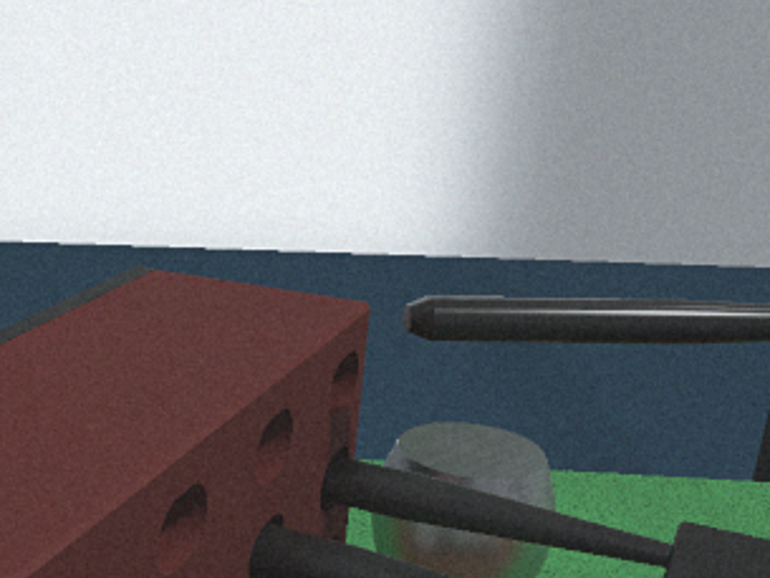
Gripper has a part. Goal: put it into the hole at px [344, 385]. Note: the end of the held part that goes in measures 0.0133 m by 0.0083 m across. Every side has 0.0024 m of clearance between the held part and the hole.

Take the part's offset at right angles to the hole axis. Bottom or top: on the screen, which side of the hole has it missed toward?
top

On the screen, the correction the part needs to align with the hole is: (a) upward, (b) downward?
(b) downward

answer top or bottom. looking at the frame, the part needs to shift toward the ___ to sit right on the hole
bottom

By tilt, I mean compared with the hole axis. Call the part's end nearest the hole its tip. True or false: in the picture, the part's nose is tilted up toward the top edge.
False

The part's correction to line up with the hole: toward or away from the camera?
Away

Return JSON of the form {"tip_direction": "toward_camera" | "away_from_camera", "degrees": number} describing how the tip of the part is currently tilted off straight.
{"tip_direction": "toward_camera", "degrees": 24}

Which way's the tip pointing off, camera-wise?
Toward the camera.

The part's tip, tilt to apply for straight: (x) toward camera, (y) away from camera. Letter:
y
